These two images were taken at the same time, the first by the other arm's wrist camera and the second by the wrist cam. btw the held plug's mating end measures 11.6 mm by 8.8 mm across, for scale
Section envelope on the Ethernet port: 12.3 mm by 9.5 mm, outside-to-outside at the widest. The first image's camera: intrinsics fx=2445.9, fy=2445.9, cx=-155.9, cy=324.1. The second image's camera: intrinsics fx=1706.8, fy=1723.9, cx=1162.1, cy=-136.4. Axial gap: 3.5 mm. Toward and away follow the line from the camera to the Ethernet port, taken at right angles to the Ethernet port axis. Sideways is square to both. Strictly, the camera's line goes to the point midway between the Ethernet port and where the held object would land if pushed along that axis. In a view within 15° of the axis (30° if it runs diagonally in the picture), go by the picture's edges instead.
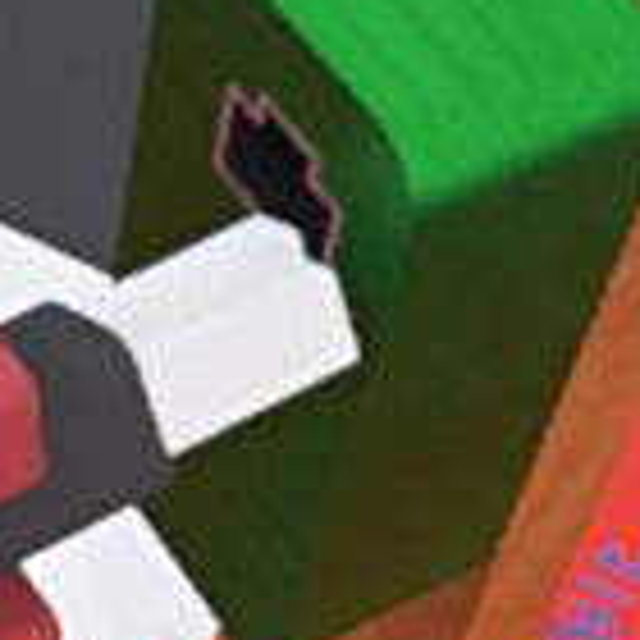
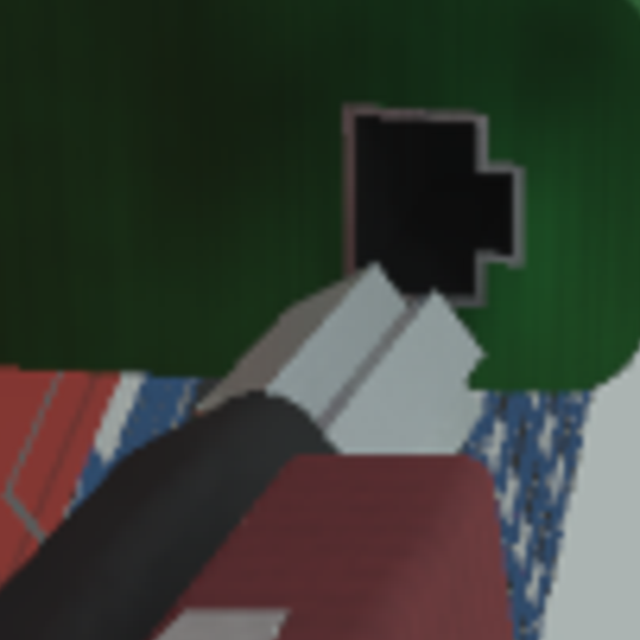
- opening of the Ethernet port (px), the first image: [275, 187]
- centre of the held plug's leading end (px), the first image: [301, 294]
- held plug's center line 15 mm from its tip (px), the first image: [112, 388]
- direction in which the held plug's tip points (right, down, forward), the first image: [0.88, -0.42, 0.22]
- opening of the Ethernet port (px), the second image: [416, 208]
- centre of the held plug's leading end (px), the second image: [389, 357]
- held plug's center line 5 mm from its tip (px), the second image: [352, 404]
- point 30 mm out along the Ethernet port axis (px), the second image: [211, 523]
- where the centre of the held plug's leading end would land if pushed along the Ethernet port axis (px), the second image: [407, 326]
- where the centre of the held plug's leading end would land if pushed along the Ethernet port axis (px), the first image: [344, 275]
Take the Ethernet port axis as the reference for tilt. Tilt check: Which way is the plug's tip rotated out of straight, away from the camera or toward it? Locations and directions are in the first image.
The tip is rotated 4.9° toward the camera.
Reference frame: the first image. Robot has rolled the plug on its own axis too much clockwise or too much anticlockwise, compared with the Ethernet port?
anticlockwise
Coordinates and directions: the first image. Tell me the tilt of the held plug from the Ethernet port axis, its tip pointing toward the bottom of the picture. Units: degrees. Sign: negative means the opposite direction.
-3.1
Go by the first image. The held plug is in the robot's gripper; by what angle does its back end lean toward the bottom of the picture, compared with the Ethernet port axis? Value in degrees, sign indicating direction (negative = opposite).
3.1
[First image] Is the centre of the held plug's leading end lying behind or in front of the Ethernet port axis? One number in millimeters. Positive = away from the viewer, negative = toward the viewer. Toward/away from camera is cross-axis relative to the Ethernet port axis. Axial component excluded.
-4
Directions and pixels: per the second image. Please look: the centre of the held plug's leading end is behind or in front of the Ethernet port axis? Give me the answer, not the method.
behind
